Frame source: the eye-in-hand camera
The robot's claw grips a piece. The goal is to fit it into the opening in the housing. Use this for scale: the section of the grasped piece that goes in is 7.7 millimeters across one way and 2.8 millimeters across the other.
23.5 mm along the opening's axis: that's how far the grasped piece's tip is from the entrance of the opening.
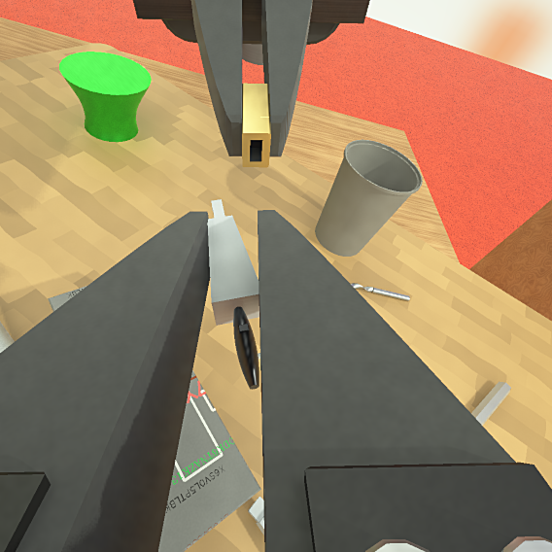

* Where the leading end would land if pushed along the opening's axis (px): (219, 150)
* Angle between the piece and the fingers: 34 deg
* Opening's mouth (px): (256, 151)
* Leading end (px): (217, 208)
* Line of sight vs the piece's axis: 50 deg
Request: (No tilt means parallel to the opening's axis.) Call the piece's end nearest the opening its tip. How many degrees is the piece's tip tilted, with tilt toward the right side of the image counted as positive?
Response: -11°
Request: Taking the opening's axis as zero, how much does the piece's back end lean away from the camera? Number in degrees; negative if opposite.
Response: -1
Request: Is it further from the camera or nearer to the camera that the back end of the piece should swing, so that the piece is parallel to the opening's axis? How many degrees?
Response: Further, 1 deg
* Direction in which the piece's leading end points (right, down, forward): [-0.21, -0.87, 0.45]
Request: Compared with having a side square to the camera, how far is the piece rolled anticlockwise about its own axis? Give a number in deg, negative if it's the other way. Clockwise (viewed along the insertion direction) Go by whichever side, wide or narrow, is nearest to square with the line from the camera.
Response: -3
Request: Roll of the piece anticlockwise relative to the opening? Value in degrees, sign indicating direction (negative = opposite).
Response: 0
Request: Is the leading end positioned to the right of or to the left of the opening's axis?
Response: Left
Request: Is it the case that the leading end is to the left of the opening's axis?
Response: Yes
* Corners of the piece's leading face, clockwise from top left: (211, 200), (221, 198), (222, 216), (213, 217)
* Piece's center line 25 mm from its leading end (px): (232, 284)
